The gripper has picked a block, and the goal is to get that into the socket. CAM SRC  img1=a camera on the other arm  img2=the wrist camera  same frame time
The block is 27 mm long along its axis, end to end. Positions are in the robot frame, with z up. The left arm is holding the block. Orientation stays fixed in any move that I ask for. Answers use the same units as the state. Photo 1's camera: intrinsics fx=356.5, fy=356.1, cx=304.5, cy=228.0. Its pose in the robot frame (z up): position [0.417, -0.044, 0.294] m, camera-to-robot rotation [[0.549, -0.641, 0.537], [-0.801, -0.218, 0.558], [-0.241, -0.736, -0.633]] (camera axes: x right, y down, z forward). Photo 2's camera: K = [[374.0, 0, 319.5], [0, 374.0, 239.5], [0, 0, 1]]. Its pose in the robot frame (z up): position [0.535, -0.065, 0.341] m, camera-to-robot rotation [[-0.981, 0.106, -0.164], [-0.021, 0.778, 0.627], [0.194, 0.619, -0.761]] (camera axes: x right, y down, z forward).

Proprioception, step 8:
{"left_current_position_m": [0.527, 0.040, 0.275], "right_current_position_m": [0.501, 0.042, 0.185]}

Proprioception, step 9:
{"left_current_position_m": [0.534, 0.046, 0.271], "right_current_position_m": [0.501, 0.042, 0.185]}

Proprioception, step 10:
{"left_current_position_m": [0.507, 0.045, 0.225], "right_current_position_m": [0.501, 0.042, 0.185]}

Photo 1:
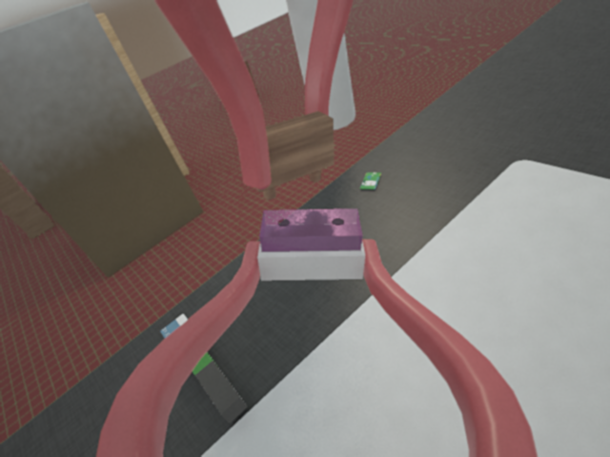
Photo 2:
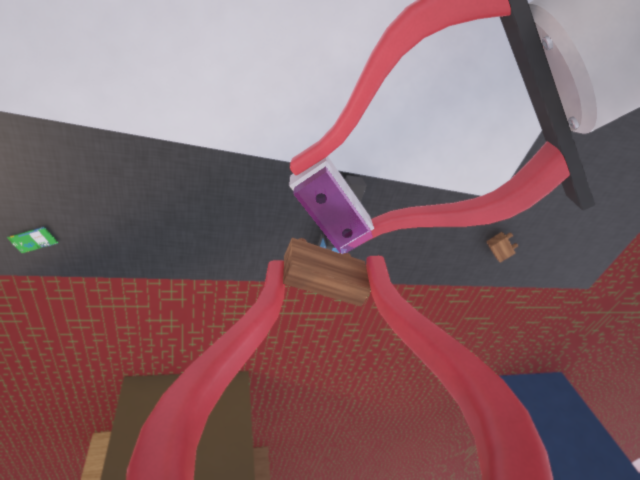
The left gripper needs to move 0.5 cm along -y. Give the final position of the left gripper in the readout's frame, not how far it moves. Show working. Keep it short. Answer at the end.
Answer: Now at [0.507, 0.045, 0.225]
Move by [0.000, -0.005, 0.000]
x: 0.507 + 0.000 = 0.507
y: 0.045 - 0.005 = 0.040
z: 0.225 + 0.000 = 0.225
Answer: [0.507, 0.040, 0.225]
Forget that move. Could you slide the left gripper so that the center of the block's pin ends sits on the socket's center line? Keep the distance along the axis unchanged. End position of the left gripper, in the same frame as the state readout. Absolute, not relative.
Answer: [0.502, 0.033, 0.224]
